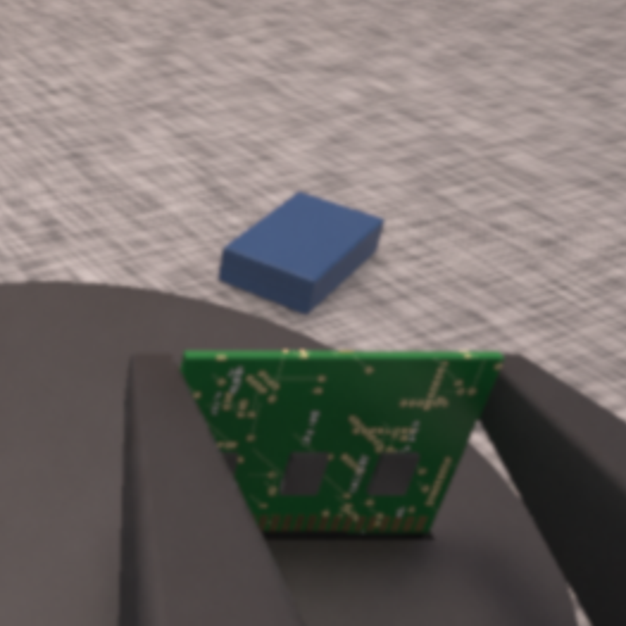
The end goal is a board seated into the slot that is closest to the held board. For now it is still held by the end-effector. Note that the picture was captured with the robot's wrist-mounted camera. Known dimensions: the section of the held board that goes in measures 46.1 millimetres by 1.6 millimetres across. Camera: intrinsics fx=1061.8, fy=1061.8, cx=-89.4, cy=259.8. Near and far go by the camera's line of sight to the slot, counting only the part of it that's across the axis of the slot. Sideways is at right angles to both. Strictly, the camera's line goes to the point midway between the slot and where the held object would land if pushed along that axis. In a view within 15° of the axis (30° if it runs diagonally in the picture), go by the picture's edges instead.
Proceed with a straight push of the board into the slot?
Not yet. Tilt the board's tail end 2° left and 4° away from the camera, pivoting on its bottom. Then slide it straight in.
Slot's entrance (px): (287, 532)
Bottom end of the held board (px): (288, 528)
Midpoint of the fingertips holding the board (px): (318, 372)
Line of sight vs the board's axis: 44°
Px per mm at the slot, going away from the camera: 4.1
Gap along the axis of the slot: 1.1 mm
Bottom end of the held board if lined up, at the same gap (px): (288, 527)
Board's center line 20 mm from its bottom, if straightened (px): (312, 434)
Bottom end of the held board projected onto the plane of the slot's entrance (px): (287, 533)
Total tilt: 5°
